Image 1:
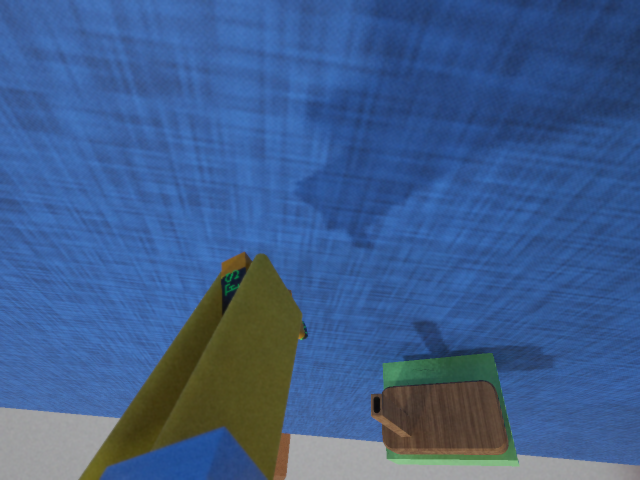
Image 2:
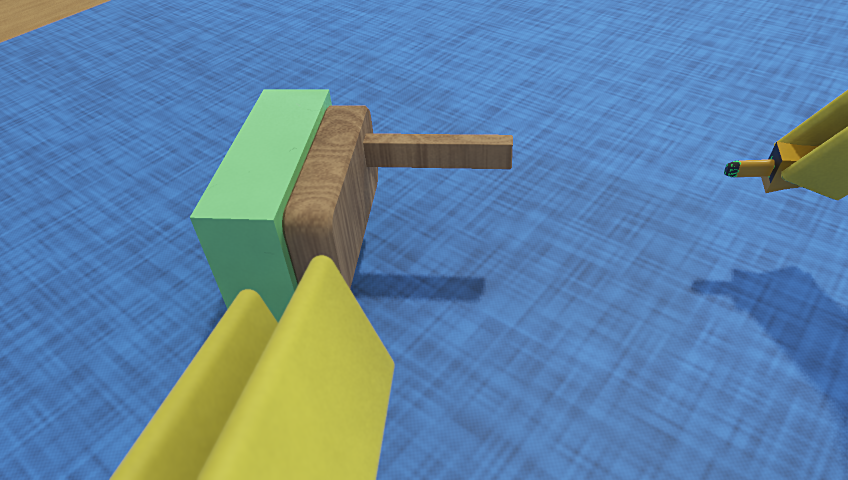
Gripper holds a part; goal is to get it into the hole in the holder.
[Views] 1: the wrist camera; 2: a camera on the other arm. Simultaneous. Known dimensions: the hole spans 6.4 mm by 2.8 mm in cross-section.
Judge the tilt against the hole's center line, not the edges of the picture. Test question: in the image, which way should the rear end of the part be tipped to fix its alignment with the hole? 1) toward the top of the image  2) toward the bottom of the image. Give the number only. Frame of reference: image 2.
2

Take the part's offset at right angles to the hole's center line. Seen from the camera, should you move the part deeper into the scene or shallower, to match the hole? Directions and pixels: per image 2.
Shallower

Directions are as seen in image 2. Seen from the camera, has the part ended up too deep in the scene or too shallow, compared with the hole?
Too deep

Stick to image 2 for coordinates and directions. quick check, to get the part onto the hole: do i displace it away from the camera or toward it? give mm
toward the camera, 4.5 mm

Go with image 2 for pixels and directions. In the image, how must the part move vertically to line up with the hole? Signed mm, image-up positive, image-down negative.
+4.0 mm

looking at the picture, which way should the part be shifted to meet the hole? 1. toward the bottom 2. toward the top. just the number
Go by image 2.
2

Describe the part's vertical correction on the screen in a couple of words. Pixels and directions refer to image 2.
Move it up
